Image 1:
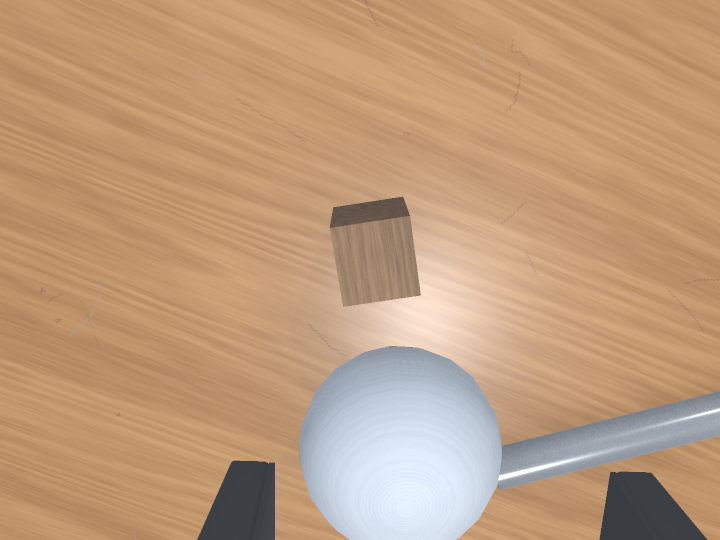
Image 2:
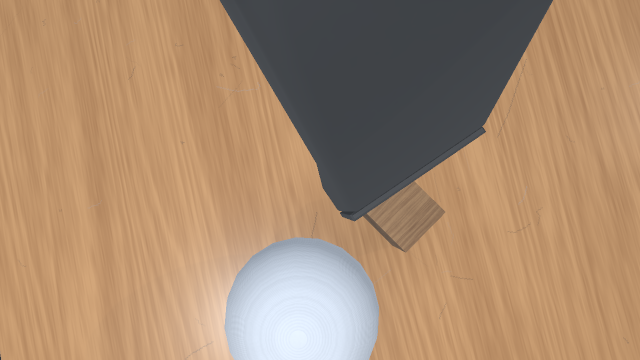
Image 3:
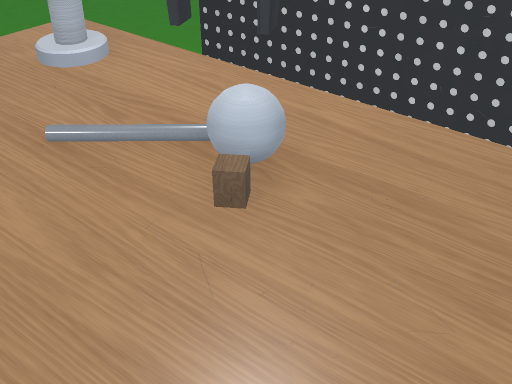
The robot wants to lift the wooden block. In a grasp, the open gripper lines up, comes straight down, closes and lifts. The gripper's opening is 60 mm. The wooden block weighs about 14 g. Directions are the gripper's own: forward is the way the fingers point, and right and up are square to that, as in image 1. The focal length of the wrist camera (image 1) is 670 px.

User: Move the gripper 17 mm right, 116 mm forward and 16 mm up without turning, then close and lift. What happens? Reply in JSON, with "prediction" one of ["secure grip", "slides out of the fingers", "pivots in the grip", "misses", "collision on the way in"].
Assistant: {"prediction": "collision on the way in"}

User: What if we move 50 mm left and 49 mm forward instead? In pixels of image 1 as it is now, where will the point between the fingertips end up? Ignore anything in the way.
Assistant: (220, 388)

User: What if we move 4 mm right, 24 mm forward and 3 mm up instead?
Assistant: (446, 437)

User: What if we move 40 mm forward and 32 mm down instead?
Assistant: (412, 523)

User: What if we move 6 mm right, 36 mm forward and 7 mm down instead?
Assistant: (446, 447)
